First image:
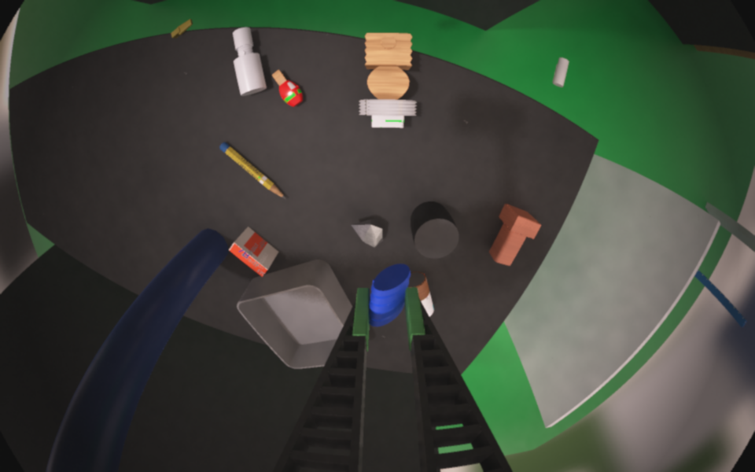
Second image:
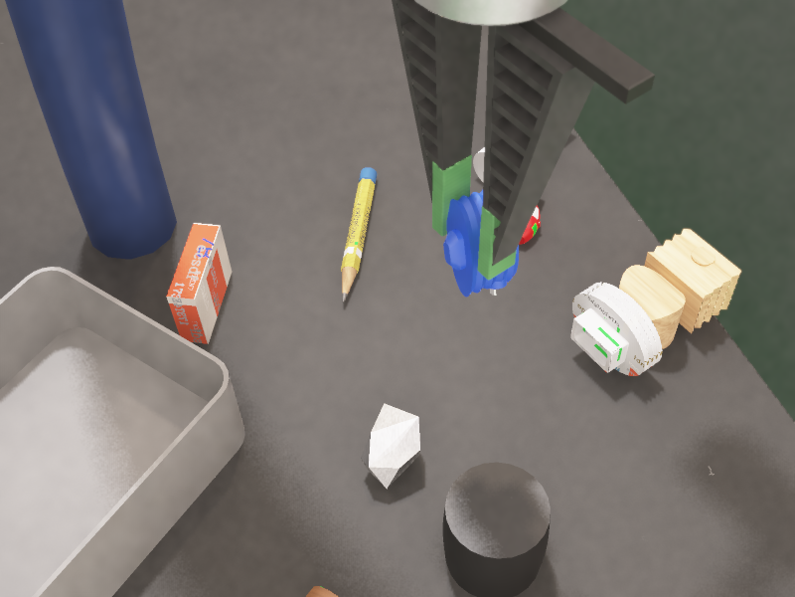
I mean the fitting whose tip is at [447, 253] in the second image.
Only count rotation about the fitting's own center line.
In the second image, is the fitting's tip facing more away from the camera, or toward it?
Toward
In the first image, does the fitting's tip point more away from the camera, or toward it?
Away
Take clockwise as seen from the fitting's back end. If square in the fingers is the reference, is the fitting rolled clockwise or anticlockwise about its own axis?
Clockwise
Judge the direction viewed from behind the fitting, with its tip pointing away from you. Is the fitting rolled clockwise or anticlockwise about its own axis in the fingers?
Clockwise
